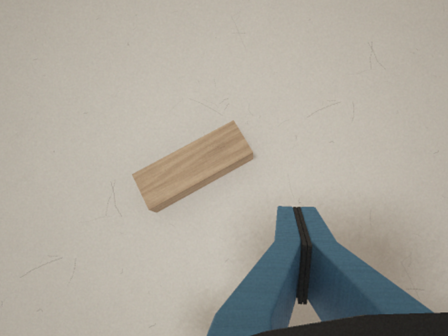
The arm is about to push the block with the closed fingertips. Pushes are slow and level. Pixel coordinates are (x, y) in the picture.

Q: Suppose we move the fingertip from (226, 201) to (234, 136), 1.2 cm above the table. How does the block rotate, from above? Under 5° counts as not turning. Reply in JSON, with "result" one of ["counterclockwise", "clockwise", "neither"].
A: {"result": "counterclockwise"}
